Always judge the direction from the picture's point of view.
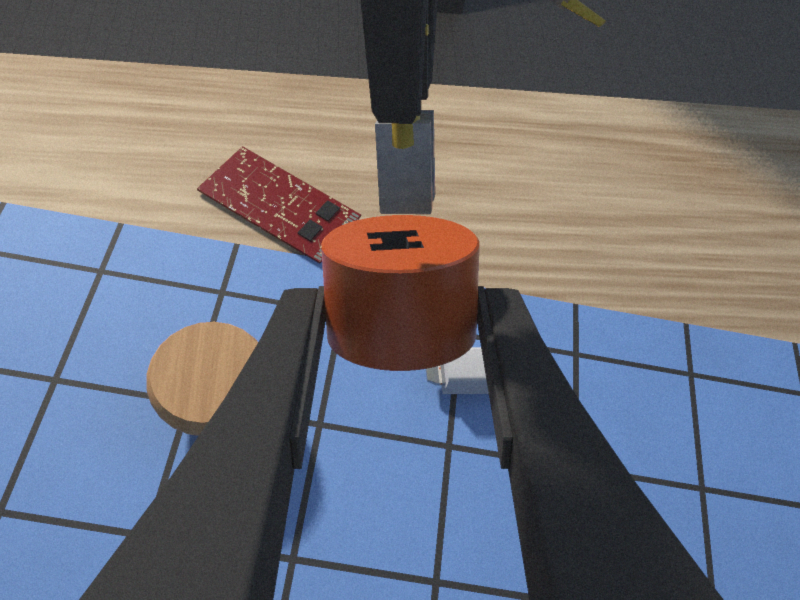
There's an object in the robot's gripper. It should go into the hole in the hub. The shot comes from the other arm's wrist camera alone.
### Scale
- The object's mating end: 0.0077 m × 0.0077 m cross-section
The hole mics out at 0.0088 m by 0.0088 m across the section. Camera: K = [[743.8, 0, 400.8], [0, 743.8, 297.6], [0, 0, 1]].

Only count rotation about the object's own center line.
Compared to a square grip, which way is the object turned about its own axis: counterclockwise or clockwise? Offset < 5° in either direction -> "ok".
ok
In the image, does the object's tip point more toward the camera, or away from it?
Away
